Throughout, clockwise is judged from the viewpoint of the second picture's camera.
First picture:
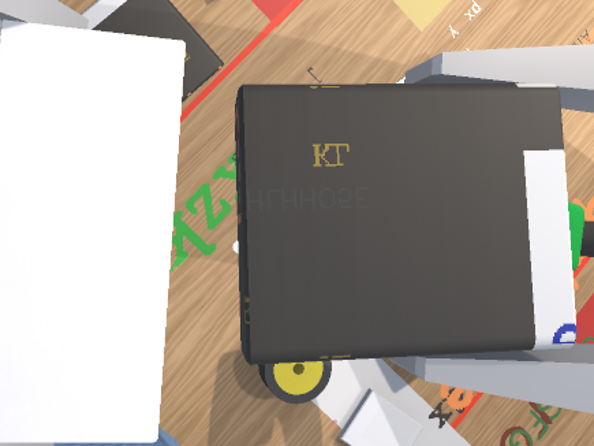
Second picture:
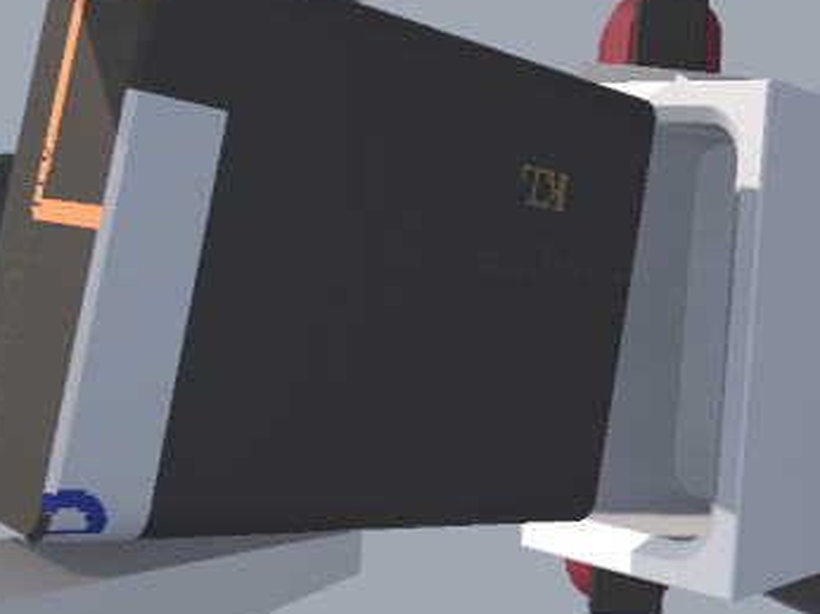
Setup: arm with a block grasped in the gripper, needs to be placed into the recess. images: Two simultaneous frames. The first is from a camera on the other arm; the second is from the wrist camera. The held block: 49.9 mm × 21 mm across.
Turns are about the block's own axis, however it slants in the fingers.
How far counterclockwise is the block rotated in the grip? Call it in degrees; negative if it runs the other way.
-3
